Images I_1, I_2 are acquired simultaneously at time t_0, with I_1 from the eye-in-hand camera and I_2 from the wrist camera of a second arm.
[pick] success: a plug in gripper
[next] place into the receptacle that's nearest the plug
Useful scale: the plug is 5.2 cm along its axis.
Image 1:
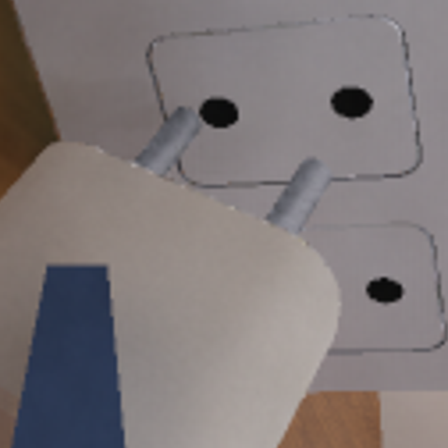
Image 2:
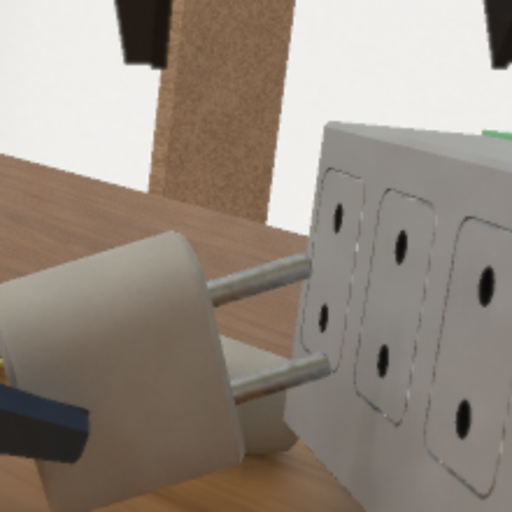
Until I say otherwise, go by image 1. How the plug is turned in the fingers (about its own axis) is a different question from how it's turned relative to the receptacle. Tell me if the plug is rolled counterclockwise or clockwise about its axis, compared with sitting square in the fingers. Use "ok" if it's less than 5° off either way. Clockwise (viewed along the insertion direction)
ok
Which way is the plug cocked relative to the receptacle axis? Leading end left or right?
right
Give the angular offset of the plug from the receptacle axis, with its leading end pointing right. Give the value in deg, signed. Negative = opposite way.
21
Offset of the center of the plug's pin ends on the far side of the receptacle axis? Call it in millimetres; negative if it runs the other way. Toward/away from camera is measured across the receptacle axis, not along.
-2.5
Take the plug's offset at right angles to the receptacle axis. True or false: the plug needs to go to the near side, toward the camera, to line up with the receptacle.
False
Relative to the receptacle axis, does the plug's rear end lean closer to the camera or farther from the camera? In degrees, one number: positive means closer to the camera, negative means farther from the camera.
-6
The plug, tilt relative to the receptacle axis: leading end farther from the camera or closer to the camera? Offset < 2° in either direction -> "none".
closer
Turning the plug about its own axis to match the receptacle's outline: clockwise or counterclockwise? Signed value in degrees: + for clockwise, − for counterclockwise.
-14
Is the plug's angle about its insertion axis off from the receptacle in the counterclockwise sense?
No.
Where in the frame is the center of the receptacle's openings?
x=284, y=107
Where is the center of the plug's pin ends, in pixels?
x=251, y=142
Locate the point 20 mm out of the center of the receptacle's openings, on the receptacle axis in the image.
x=275, y=206
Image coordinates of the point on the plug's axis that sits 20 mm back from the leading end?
x=179, y=246
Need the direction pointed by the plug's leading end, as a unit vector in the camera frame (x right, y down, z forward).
[0.53, -0.53, 0.66]
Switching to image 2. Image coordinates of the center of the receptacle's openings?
x=392, y=304
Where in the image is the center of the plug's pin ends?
x=318, y=314
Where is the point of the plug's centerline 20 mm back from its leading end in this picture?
x=204, y=350
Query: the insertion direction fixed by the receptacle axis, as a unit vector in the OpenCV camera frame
[0.99, 0.06, 0.12]
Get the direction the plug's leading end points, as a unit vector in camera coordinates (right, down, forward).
[0.95, -0.30, 0.01]
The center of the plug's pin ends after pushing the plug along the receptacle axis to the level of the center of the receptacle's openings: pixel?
x=382, y=319
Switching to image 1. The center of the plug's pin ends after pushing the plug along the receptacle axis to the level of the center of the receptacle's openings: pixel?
x=258, y=90
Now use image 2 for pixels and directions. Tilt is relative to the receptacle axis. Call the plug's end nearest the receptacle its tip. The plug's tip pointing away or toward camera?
toward
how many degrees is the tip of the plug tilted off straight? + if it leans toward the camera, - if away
+4°
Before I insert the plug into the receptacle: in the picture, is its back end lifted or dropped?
Dropped
